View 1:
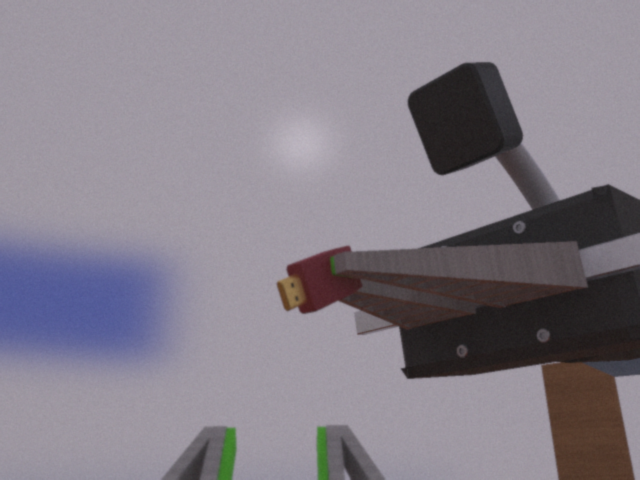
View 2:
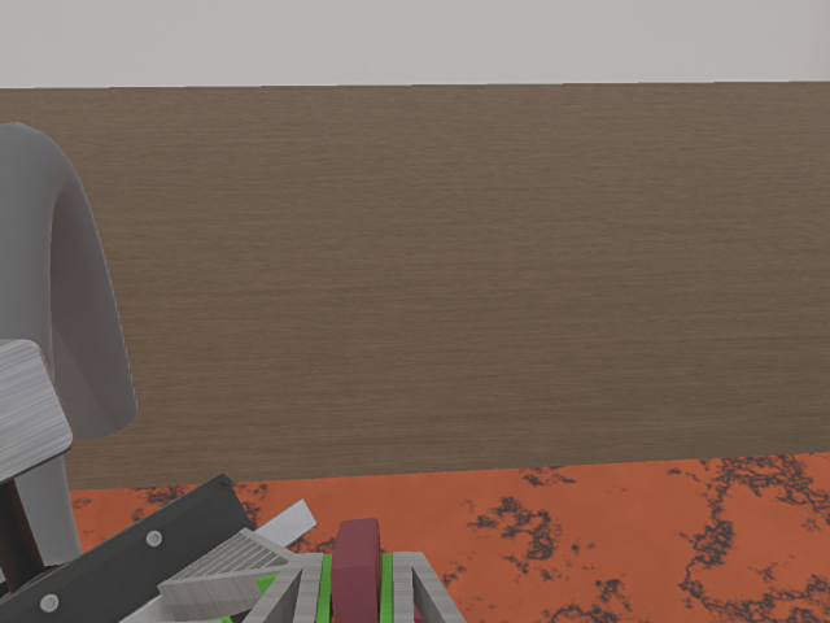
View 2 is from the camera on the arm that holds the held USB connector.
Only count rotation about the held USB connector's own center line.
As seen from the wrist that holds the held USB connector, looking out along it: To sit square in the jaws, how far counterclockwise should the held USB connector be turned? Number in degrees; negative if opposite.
-4

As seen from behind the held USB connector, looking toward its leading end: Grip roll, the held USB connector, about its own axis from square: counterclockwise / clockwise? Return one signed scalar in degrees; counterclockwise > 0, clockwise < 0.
4

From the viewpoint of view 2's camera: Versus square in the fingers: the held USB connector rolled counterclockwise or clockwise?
counterclockwise
